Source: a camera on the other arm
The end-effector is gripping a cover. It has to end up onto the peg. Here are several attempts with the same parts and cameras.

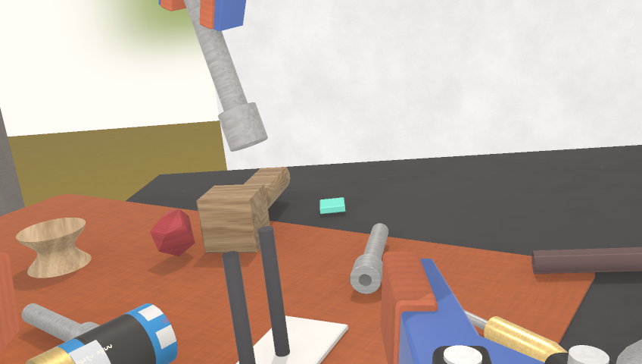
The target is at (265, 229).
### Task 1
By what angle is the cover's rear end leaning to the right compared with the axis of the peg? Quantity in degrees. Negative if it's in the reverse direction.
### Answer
-12
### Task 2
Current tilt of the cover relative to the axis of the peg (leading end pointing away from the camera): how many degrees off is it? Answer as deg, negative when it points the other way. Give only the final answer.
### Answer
-18
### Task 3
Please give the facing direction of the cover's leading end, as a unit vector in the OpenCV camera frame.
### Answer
[0.34, 0.94, 0.00]

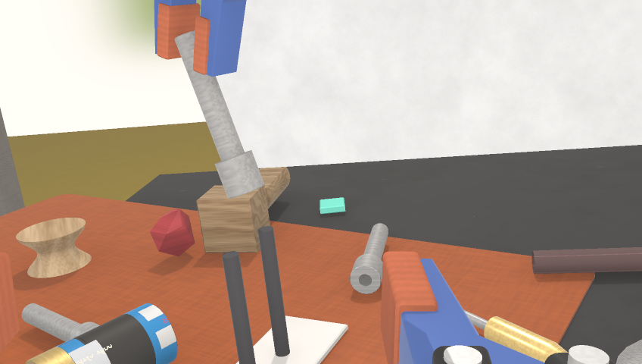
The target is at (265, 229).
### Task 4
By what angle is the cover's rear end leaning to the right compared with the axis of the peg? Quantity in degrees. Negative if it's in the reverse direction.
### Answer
-13
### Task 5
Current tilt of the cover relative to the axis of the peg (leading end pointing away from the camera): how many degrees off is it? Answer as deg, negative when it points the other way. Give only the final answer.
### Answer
-11
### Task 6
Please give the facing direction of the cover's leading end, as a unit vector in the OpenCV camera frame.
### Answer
[0.34, 0.93, 0.12]

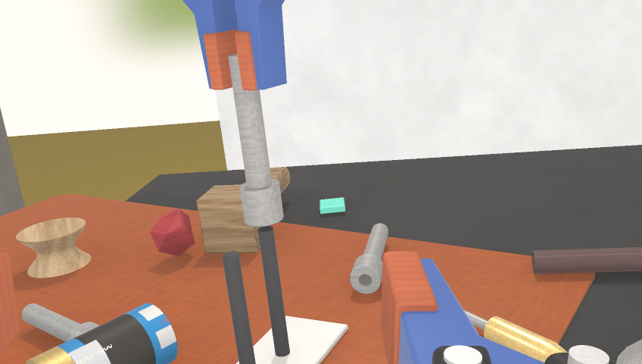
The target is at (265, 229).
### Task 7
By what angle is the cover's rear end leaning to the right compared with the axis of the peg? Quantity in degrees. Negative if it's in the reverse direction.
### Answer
0
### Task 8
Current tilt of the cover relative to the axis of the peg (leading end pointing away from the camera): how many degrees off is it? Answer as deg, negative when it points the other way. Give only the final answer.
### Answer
0
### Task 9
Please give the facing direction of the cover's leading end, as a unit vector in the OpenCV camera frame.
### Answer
[0.11, 0.95, 0.29]

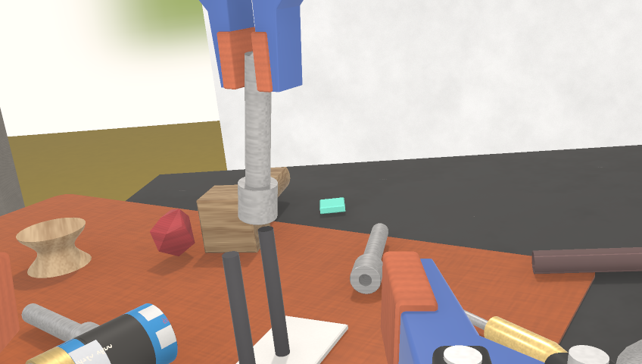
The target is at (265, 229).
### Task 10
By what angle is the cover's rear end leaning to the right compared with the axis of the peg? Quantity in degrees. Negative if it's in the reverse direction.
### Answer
+7
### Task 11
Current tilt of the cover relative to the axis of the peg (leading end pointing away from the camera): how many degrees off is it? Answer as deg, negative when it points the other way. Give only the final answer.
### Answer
+8
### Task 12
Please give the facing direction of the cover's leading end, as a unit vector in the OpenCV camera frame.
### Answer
[-0.04, 0.92, 0.40]

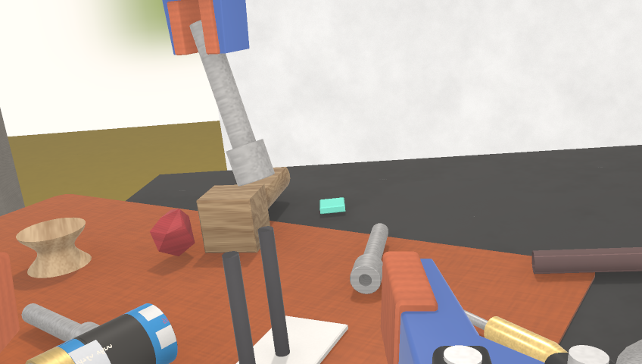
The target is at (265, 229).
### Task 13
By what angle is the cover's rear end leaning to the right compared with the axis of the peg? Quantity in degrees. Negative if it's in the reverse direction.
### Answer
-11
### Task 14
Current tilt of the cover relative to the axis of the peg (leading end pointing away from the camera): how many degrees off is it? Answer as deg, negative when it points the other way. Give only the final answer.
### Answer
-13
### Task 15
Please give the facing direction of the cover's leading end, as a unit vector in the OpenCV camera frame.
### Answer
[0.32, 0.94, 0.09]

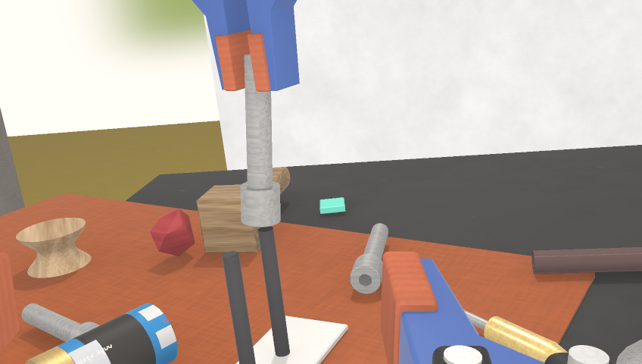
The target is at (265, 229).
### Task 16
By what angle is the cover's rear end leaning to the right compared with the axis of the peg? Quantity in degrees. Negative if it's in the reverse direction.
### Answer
+6
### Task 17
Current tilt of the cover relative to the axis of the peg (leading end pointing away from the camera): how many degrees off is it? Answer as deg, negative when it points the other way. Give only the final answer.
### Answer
-1
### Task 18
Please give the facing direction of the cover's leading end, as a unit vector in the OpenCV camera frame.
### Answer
[0.00, 0.97, 0.26]

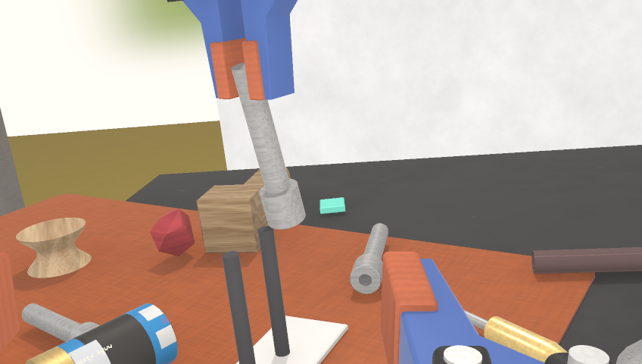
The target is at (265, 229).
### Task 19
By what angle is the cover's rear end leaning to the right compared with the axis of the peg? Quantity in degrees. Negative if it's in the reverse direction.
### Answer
-7
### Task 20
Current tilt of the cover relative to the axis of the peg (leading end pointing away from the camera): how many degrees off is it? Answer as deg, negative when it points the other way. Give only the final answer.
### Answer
+8
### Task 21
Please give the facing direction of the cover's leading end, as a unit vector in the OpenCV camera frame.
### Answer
[0.22, 0.88, 0.43]

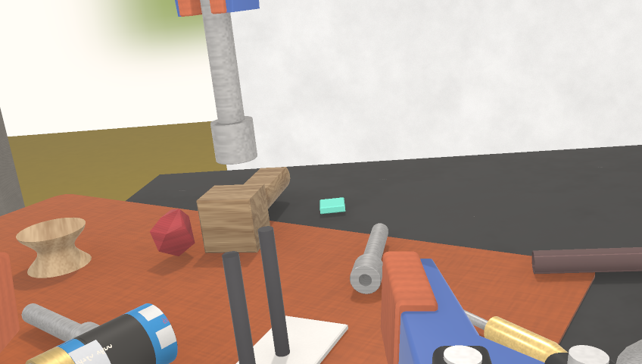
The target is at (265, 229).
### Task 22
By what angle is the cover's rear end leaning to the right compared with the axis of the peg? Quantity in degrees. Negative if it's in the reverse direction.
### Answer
0
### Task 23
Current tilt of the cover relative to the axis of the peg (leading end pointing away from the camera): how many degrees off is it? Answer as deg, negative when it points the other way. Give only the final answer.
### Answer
0
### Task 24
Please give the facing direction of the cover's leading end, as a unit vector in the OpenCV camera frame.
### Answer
[0.10, 0.95, 0.30]
